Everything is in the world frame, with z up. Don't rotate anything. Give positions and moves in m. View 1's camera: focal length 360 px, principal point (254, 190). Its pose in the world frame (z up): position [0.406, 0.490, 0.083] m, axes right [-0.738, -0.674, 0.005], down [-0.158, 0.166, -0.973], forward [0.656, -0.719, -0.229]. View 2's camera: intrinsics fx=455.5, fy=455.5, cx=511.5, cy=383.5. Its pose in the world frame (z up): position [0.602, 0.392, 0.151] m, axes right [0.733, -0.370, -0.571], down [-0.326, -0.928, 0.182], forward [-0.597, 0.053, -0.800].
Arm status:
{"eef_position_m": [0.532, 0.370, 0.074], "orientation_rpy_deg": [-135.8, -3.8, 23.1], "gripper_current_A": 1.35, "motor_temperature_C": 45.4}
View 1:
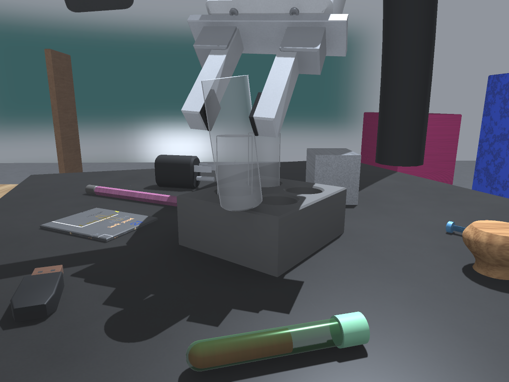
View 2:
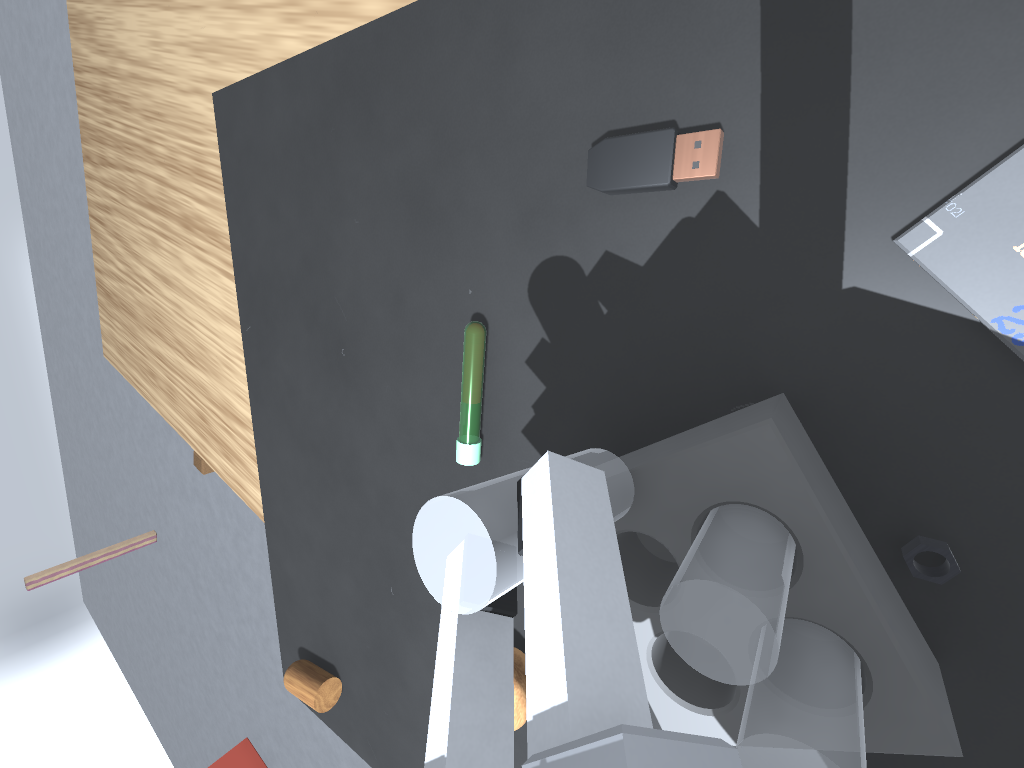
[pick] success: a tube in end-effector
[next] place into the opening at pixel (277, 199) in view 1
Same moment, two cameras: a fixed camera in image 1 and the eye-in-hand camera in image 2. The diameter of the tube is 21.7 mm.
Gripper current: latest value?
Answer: 1.35 A
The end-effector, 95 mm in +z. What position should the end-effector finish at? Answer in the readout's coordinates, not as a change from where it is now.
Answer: [0.532, 0.370, 0.169]
